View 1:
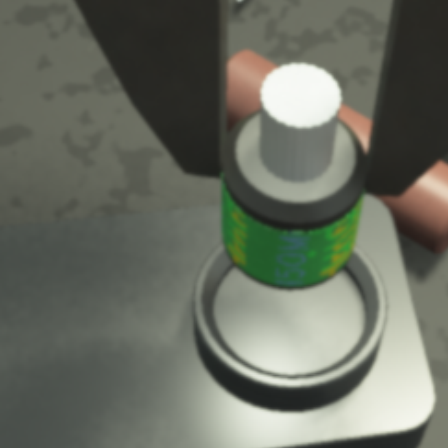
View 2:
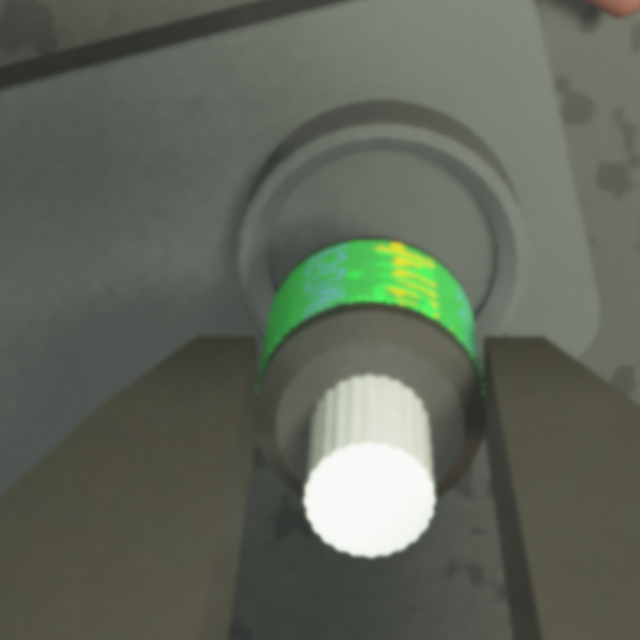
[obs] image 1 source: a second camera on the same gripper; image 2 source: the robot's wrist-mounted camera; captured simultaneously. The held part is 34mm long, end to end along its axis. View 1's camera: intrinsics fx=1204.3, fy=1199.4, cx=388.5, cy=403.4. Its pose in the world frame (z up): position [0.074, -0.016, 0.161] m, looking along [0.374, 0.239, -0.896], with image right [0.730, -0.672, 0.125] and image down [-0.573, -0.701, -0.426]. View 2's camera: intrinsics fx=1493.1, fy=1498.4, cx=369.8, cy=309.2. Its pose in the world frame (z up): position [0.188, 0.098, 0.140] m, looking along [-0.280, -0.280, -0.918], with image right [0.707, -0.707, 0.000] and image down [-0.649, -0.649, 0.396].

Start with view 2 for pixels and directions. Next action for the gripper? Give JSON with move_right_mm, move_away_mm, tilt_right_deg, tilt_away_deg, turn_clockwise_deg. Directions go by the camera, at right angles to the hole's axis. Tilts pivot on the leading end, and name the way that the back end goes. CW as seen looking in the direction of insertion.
{"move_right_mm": 1.4, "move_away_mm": 0.7, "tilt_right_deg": 0, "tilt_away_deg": 0, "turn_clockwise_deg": 0}
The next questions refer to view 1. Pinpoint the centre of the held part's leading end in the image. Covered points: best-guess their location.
(288, 240)
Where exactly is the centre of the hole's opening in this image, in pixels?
(291, 300)
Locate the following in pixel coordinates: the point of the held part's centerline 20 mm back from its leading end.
(295, 161)
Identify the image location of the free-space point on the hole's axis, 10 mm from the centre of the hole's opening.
(294, 268)
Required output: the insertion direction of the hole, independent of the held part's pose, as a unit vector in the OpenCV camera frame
[-0.13, 0.43, 0.90]
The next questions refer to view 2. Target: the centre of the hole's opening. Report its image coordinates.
(383, 267)
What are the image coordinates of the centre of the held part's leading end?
(370, 324)
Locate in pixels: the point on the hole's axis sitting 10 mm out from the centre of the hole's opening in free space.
(383, 303)
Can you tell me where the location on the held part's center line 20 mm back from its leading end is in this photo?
(370, 418)
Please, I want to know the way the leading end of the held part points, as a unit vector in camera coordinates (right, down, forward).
[0.00, -0.40, 0.92]
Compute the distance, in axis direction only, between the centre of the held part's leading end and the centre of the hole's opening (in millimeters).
16.9
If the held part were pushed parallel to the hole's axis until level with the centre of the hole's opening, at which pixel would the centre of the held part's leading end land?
(370, 261)
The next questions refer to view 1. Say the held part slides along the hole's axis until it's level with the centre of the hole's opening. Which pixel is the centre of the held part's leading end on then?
(283, 296)
